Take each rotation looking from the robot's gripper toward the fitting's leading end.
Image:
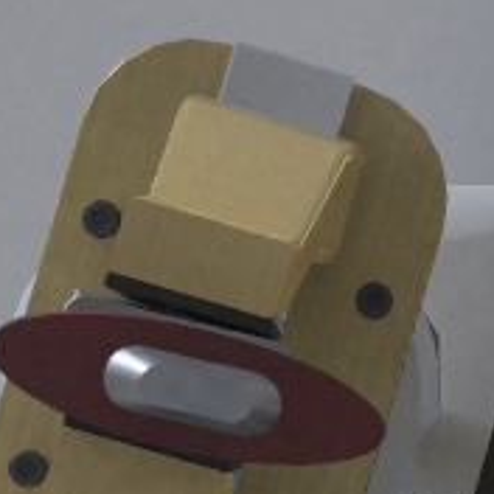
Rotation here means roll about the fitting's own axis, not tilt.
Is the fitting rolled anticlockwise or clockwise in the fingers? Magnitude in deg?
clockwise, 3 degrees
